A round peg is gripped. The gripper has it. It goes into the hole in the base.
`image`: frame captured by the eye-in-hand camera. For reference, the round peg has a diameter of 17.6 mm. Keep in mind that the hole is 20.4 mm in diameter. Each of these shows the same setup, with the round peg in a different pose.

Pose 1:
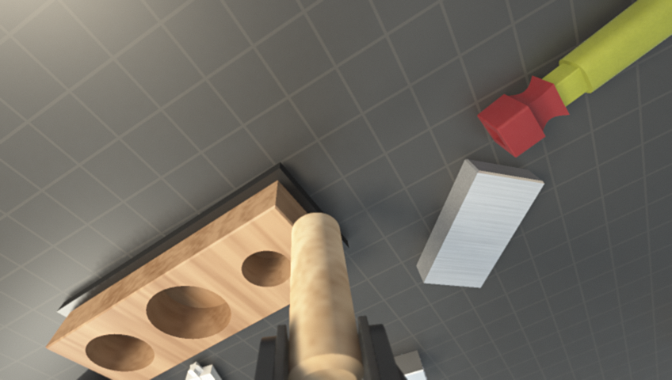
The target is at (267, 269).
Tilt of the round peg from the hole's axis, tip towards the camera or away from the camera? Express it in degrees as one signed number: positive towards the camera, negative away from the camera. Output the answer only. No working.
0
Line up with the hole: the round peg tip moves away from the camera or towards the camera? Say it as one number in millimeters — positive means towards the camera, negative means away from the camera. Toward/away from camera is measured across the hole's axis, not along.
-23
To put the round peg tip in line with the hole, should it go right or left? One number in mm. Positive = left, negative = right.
18
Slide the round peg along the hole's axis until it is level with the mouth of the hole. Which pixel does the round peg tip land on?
(315, 224)
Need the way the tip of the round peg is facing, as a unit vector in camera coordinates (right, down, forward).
[-0.11, -0.50, 0.86]

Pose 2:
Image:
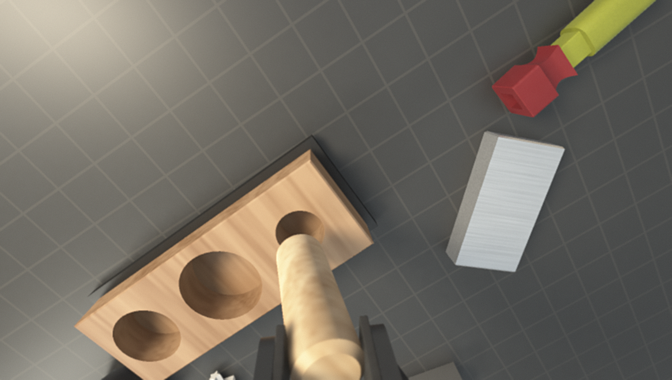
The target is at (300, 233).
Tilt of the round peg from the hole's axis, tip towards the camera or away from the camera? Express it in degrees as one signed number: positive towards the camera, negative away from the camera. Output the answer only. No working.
-2
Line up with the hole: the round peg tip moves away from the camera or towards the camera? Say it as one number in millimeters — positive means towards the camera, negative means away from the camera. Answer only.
2
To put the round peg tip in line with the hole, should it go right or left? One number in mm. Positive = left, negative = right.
0
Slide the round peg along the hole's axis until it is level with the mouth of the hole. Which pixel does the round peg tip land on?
(300, 238)
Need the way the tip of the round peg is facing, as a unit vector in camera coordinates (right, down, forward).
[-0.24, -0.29, 0.93]

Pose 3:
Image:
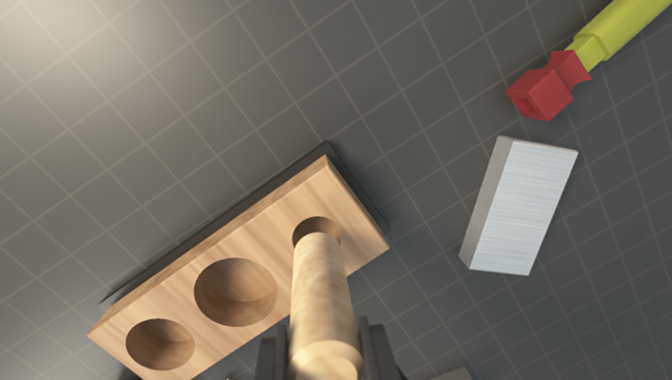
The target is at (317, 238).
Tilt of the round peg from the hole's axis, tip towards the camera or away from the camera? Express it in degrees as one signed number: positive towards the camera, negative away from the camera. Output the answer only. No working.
0
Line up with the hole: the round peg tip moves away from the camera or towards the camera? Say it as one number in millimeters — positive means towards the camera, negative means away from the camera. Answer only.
0
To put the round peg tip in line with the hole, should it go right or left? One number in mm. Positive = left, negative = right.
0
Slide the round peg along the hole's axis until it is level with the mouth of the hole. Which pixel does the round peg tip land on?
(316, 239)
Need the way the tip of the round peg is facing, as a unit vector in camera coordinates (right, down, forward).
[-0.10, -0.31, 0.95]

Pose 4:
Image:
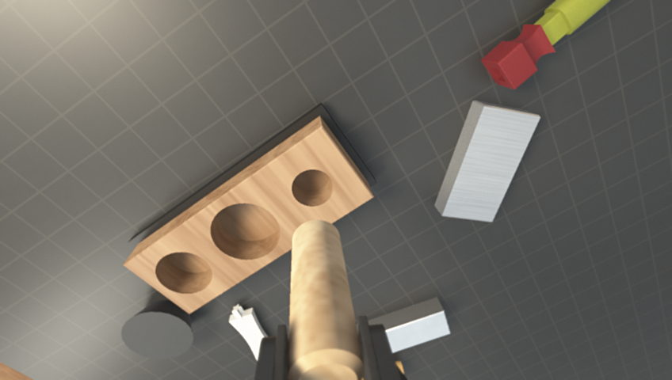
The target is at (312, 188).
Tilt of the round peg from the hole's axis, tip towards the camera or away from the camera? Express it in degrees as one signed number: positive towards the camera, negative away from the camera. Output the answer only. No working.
0
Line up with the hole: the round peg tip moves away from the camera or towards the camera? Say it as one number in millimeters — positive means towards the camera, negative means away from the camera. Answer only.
0
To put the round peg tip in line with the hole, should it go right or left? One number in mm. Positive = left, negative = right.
0
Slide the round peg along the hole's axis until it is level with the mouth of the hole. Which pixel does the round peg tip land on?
(312, 188)
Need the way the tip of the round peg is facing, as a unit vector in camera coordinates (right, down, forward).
[-0.11, -0.43, 0.89]

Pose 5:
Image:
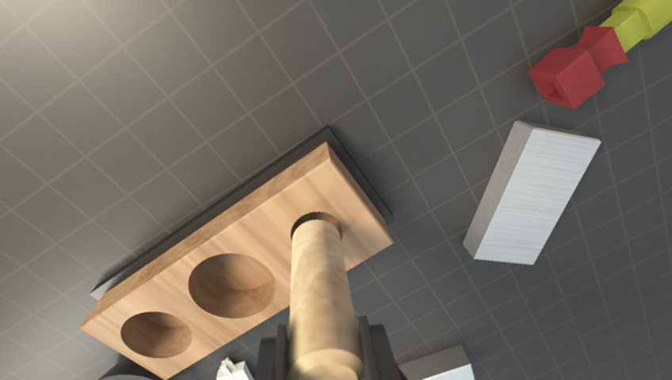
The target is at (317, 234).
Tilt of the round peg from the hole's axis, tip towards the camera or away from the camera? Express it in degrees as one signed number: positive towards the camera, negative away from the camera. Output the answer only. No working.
0
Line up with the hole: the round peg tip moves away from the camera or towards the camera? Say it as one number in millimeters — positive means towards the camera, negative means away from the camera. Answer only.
-1
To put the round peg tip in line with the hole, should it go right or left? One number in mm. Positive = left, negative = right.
0
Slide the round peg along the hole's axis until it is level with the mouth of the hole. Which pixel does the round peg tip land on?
(315, 233)
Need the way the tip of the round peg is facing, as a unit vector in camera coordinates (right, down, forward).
[-0.11, -0.43, 0.89]

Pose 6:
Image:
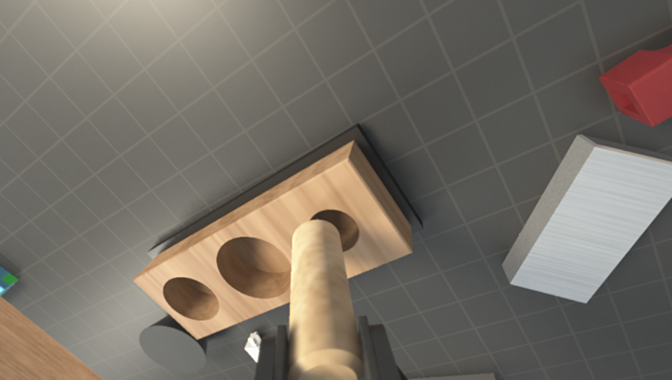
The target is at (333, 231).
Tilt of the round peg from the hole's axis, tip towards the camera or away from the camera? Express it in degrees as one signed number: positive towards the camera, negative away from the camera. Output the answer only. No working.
-5
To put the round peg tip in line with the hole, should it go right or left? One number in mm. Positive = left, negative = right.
-6
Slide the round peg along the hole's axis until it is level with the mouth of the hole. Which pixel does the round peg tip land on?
(318, 230)
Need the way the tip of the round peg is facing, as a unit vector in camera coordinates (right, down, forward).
[-0.11, -0.43, 0.89]

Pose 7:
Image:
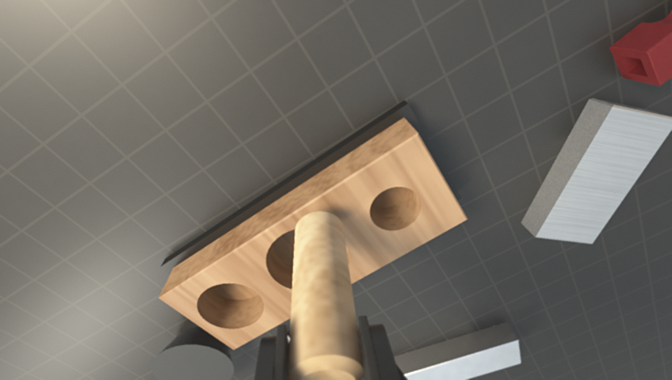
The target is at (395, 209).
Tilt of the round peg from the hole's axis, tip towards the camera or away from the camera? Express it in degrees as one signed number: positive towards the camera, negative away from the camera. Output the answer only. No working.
3
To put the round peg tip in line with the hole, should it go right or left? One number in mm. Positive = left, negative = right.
-30
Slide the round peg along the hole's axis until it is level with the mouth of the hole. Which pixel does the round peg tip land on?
(318, 219)
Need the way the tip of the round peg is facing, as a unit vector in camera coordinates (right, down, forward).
[-0.08, -0.52, 0.85]

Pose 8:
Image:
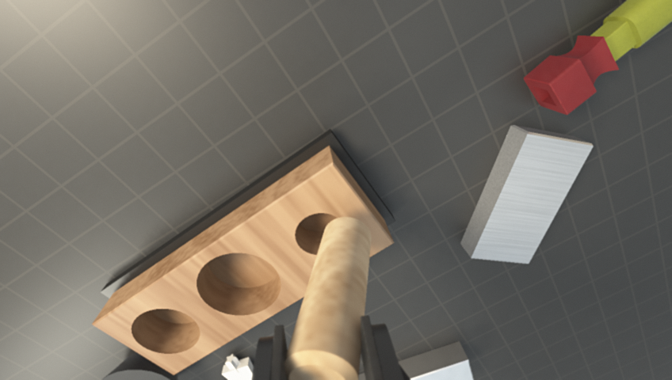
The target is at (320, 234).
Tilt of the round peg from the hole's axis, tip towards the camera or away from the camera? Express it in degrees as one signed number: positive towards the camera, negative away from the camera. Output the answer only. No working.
0
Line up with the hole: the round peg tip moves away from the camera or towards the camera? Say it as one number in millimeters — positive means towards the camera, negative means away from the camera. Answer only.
-4
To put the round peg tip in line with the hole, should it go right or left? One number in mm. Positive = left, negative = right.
11
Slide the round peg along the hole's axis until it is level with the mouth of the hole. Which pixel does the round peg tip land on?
(345, 221)
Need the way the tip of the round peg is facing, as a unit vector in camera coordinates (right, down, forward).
[0.14, -0.46, 0.88]
